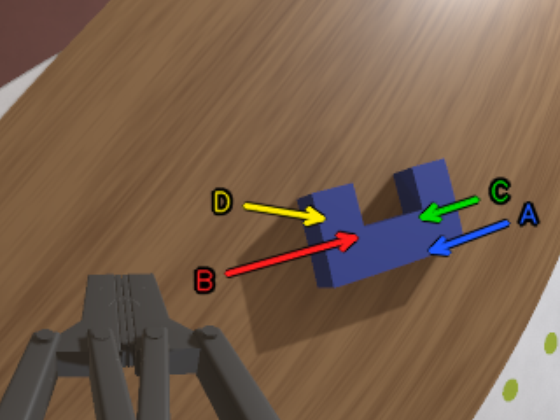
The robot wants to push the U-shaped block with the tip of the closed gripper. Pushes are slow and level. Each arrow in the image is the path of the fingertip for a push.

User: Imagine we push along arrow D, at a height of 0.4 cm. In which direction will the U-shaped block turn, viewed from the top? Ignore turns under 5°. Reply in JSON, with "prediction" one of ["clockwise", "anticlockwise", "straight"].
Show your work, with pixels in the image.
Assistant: The push goes from (245, 205) to (321, 218).
In the image, it goes mostly right.
The center of mass is at (386, 227). Projected to the push's height, it's at (381, 228).
The push's line passes through the center of mass.
Pushing right, through the center of mass, slides it with almost no turn.
Answer: {"prediction": "straight"}
